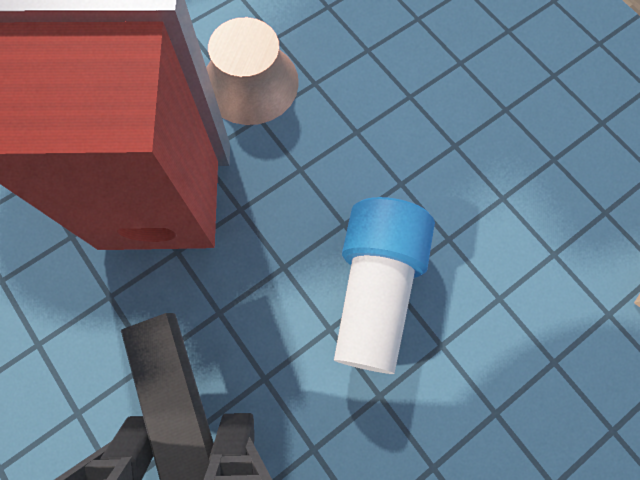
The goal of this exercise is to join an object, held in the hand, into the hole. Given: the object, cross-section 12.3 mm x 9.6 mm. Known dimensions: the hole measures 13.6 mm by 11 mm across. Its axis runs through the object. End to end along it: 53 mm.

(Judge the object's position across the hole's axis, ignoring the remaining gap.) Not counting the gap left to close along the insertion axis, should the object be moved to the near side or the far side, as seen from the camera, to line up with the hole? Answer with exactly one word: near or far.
far
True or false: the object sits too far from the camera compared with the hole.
False
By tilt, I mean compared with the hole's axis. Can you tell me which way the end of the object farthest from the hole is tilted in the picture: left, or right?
Right
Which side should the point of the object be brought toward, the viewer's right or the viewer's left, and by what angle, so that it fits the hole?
The viewer's right, 18.4°
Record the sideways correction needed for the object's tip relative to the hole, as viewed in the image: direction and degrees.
Right, 18.4°
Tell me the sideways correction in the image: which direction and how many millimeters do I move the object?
Left, 1.9 mm
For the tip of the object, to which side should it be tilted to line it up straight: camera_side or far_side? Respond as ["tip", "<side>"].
["tip", "camera_side"]
